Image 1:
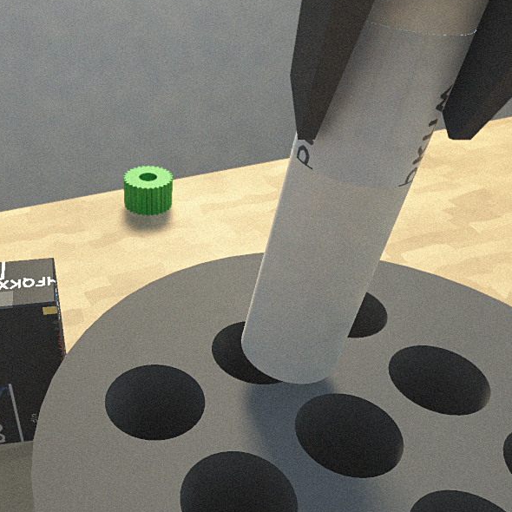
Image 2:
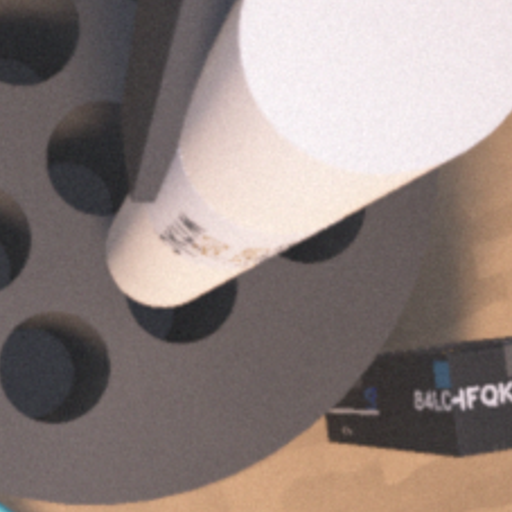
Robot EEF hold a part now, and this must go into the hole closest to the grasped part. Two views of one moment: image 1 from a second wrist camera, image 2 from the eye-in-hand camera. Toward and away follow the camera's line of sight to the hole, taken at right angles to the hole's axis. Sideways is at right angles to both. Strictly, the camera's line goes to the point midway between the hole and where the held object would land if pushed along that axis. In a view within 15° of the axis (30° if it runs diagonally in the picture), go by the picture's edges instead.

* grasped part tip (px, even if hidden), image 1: [287, 351]
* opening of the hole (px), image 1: [257, 350]
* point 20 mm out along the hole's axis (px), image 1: [265, 301]
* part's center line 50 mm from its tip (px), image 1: [338, 202]
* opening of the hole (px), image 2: [181, 287]
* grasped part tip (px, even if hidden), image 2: [163, 249]
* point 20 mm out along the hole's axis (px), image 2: [207, 275]
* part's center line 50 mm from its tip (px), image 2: [211, 201]
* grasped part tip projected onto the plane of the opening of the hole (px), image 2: [155, 254]
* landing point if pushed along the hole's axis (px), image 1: [283, 369]

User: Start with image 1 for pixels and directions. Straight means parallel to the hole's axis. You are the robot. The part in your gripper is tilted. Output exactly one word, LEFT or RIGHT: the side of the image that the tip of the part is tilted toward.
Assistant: LEFT

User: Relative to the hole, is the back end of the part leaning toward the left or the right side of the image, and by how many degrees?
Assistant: Toward the right side, 5.7 degrees

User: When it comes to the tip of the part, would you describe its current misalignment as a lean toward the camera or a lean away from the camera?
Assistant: Toward

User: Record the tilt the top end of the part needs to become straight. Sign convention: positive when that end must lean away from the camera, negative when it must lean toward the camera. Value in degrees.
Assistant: -1.8°

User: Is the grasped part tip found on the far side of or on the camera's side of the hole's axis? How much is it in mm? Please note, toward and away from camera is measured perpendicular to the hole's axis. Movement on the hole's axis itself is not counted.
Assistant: camera's side, 6.2 mm

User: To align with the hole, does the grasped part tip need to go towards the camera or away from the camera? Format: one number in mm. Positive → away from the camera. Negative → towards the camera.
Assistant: 6.2
